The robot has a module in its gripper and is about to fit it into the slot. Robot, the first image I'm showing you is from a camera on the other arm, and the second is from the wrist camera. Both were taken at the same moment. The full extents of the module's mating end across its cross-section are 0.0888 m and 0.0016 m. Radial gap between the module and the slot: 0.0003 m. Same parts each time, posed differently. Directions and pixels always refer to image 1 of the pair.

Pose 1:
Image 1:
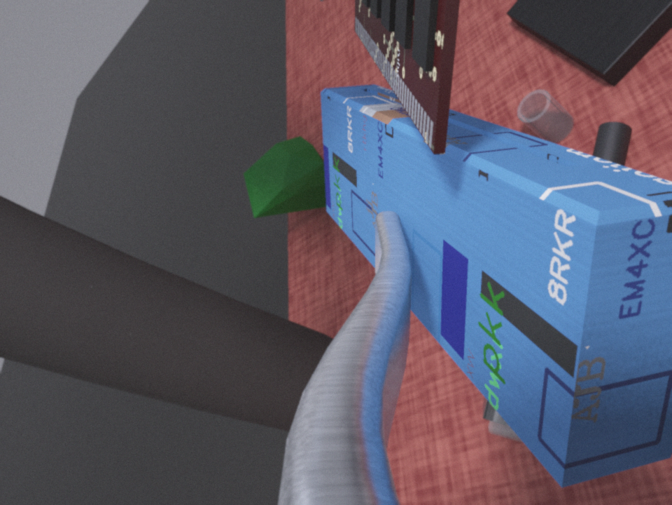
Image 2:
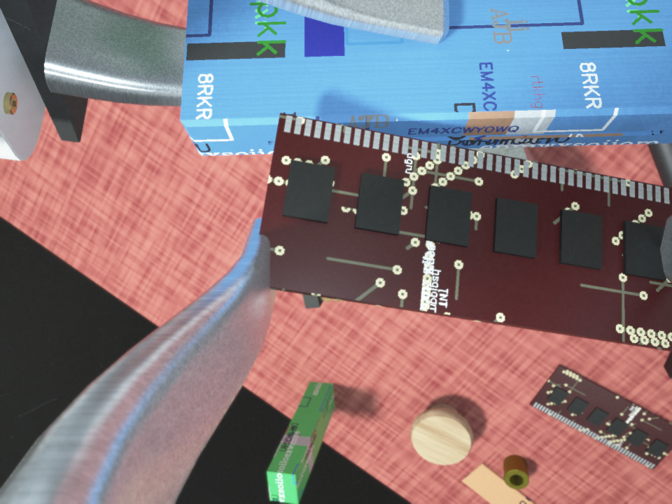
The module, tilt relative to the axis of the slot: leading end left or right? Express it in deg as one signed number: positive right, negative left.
-3

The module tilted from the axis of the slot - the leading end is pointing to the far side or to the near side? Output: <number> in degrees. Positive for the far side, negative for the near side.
7

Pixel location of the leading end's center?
(384, 72)

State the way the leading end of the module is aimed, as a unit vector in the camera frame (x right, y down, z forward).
[0.00, 0.87, 0.50]

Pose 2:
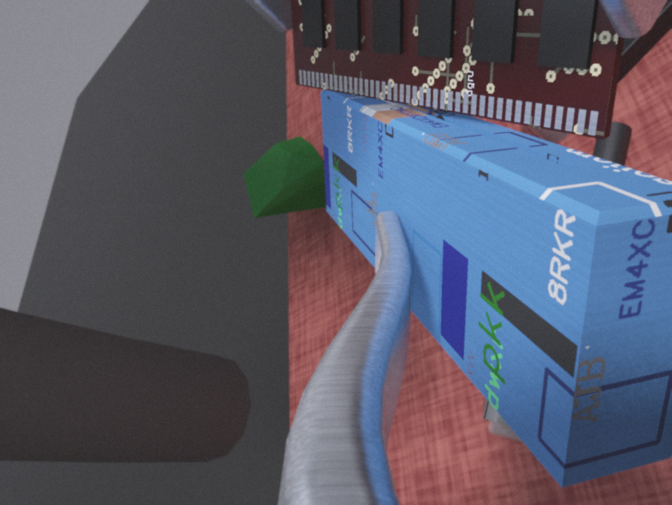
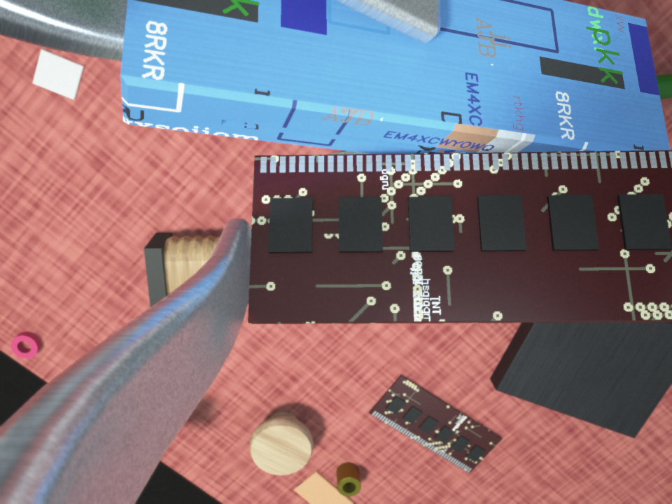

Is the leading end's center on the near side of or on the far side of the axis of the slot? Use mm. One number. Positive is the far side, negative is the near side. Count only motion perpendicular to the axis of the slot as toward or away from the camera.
4.3

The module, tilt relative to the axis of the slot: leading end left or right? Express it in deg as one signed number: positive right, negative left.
-1

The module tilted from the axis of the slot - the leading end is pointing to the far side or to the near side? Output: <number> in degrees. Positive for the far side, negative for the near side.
1

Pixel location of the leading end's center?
(409, 104)

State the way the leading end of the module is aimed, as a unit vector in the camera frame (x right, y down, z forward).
[0.03, 0.92, 0.39]

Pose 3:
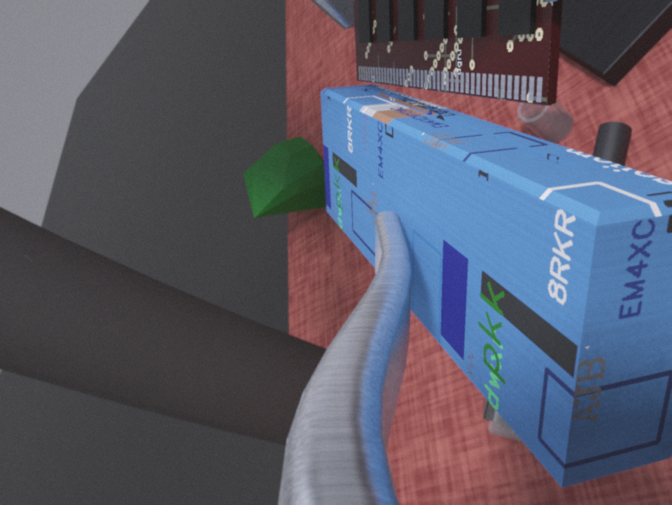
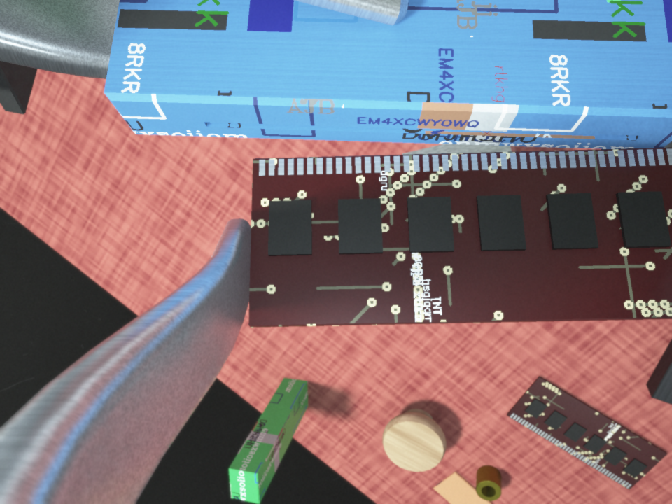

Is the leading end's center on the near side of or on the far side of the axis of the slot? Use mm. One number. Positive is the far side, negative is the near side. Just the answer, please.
10.0

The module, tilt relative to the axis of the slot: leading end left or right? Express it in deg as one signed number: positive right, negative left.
1

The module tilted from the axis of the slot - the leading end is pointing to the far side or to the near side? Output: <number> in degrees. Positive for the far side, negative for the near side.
-3

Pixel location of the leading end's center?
(424, 89)

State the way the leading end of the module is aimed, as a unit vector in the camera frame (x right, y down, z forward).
[0.06, 0.94, 0.32]

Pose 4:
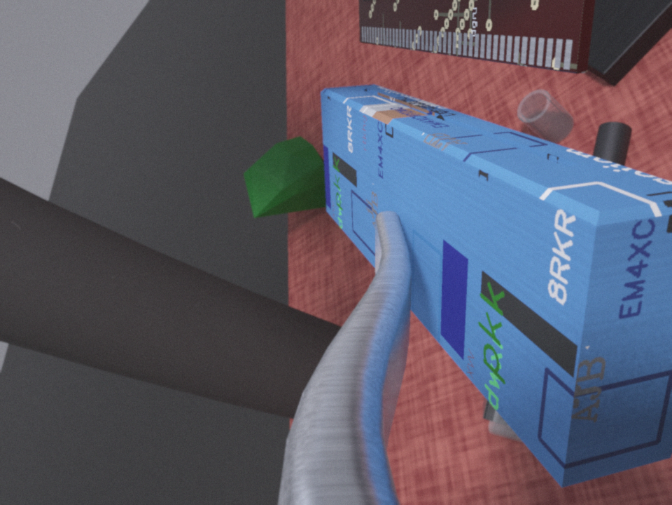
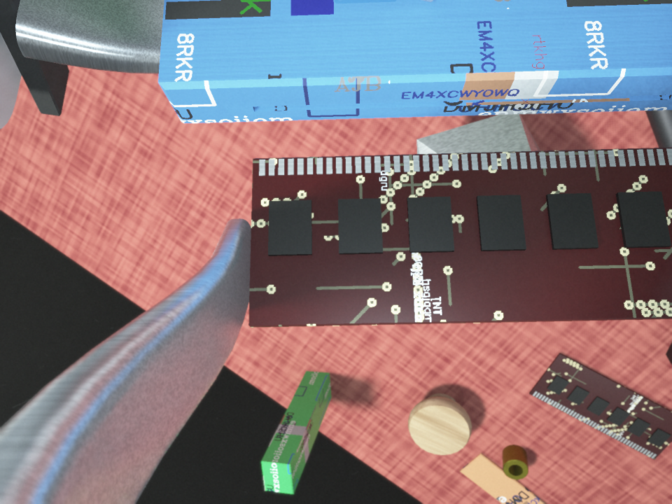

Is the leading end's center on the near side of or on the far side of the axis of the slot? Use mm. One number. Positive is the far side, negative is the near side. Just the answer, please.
0.0

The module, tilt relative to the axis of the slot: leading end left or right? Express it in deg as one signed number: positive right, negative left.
0

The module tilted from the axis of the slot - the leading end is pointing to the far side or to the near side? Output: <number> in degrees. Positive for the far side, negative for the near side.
0

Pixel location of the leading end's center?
(433, 52)

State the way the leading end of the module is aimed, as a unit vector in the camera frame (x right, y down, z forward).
[0.04, 0.93, 0.38]

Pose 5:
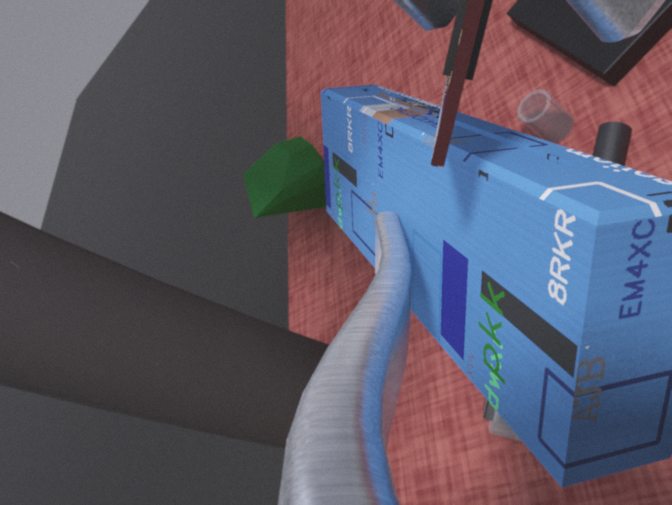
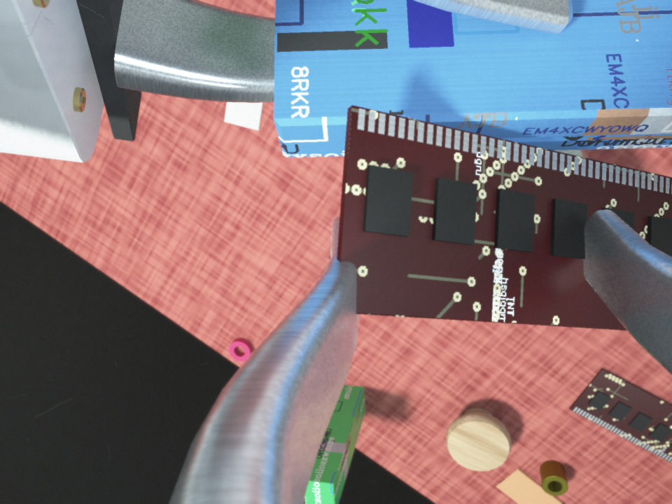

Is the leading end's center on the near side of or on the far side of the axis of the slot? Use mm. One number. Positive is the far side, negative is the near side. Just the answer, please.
-7.9

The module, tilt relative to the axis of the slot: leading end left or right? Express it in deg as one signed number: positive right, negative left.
-12

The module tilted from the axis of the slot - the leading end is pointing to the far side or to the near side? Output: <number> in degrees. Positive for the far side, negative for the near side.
0

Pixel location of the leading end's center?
(445, 105)

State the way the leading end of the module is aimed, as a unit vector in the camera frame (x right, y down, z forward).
[-0.16, 0.90, 0.41]
